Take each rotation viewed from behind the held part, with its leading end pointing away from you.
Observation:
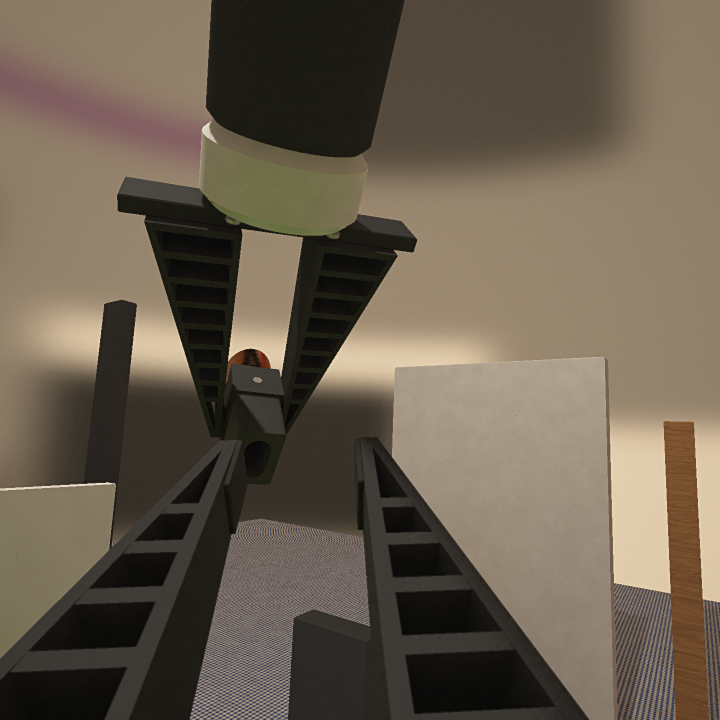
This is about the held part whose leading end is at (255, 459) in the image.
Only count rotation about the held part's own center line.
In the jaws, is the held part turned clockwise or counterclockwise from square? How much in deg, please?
Counterclockwise, 6°

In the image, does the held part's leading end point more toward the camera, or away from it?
Toward
